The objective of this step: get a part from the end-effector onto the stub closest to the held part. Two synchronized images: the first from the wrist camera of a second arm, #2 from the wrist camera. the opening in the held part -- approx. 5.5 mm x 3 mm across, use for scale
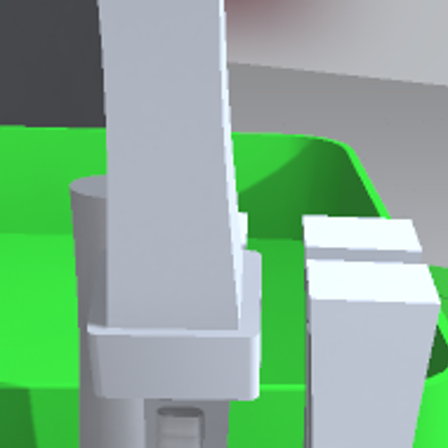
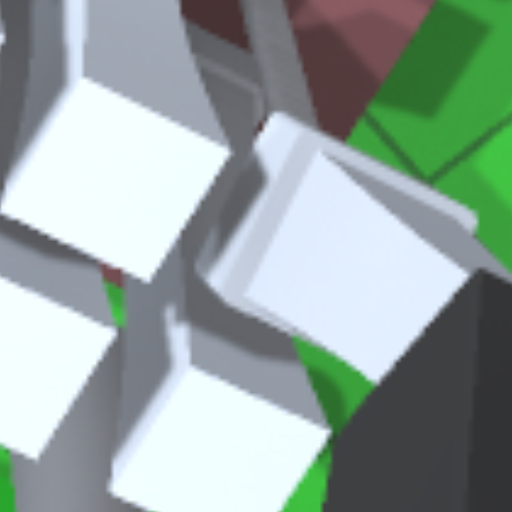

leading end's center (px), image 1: x=180, y=355
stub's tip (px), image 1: x=180, y=411
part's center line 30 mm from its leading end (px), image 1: x=168, y=91
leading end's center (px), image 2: x=319, y=231
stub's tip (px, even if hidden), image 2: x=310, y=192
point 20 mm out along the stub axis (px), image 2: x=341, y=318
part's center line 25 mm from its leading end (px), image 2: x=425, y=313
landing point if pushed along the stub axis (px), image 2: x=310, y=193
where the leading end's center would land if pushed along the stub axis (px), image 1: x=179, y=411

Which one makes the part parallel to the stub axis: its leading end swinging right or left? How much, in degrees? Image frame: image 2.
right, 13°

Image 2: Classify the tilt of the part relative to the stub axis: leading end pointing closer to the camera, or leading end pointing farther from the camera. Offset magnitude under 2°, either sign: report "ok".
farther

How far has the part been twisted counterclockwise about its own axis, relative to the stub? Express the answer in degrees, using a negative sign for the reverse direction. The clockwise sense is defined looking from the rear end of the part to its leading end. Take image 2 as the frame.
0
